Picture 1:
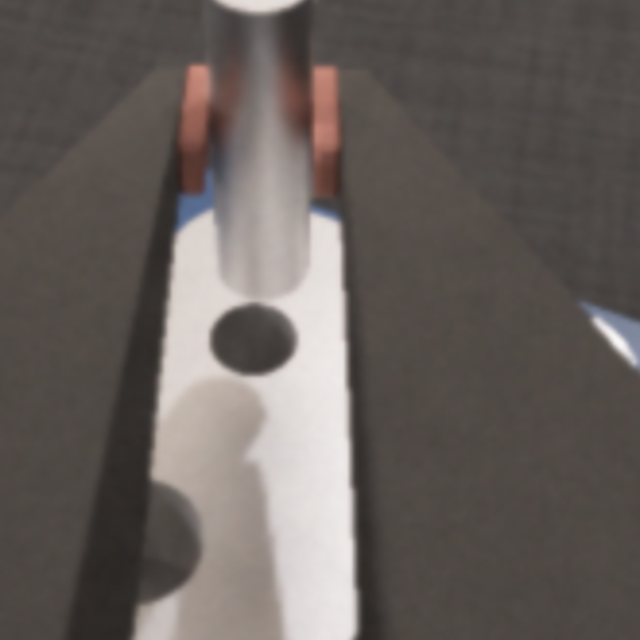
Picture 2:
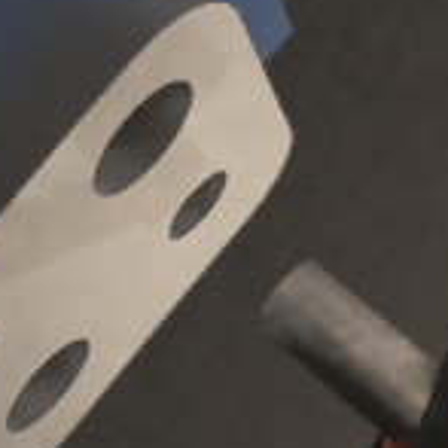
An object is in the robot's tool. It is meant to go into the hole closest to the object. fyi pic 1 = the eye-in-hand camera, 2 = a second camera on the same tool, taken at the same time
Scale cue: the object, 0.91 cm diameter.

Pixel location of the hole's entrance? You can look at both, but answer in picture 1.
(253, 339)
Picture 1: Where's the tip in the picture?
(263, 262)
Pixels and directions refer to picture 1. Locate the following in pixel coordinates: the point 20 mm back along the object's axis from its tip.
(261, 124)
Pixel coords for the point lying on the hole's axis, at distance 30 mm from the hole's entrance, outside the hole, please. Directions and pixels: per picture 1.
(252, 136)
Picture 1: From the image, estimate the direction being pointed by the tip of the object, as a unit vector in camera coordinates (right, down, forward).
[-0.01, 0.72, 0.70]
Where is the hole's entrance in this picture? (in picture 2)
(198, 205)
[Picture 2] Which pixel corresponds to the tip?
(285, 295)
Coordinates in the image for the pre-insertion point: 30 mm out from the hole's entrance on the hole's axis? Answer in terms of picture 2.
(414, 382)
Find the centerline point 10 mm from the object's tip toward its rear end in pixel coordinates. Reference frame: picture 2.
(357, 355)
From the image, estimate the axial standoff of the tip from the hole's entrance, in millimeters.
13.9
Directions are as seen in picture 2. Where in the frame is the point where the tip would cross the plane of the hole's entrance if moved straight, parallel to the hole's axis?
(188, 214)
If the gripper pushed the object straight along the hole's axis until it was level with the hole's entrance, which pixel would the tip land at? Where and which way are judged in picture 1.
(263, 348)
